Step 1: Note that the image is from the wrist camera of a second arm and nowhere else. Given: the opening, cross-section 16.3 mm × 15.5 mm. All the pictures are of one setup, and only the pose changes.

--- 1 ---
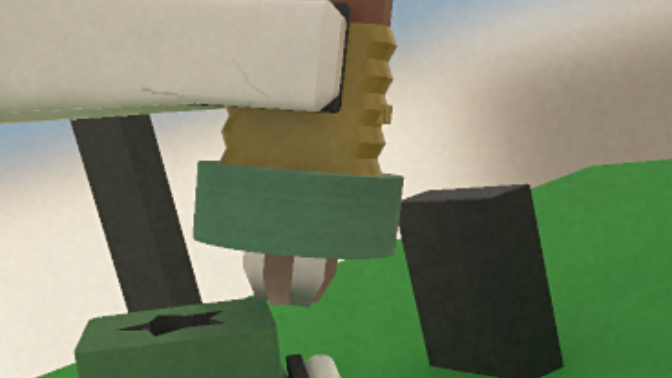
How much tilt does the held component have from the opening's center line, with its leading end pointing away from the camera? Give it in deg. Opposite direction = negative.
0
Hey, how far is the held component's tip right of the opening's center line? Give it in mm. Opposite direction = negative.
15.6
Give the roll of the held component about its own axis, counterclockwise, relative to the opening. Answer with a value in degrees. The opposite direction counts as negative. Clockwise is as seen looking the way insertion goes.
-19
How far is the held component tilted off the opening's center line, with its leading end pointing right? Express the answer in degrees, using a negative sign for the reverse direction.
-11
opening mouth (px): (175, 322)

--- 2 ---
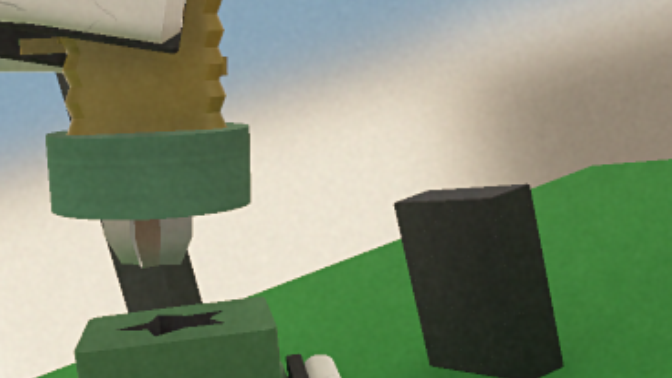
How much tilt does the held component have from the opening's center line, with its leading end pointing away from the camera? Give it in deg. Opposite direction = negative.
3
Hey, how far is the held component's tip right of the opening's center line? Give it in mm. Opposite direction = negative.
-1.8
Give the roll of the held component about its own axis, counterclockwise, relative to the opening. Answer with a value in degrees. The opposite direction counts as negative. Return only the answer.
0
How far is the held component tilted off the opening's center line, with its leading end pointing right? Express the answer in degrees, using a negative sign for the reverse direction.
-5
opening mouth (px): (175, 322)

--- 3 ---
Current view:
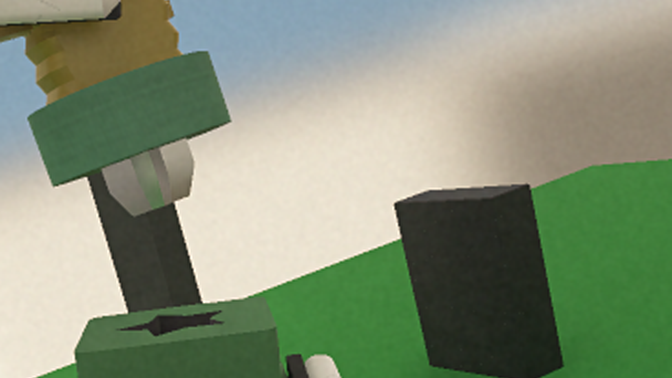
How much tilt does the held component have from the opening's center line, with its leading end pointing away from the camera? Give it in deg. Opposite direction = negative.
-3
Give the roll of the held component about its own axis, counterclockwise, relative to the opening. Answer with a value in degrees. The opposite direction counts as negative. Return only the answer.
29
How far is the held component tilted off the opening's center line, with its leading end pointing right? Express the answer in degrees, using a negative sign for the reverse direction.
12
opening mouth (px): (175, 322)

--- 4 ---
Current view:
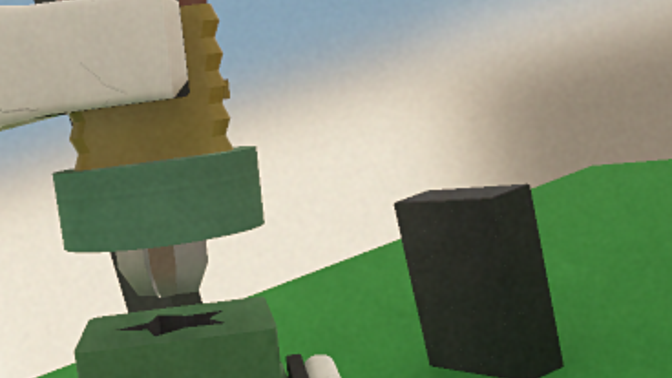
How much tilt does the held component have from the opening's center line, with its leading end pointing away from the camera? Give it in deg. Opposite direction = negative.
0
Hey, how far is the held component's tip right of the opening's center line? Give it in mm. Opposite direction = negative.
0.0
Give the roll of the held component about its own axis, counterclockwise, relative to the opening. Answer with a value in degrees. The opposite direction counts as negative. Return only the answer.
0
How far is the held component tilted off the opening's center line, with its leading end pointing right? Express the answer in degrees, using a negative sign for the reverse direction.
0
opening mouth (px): (175, 322)
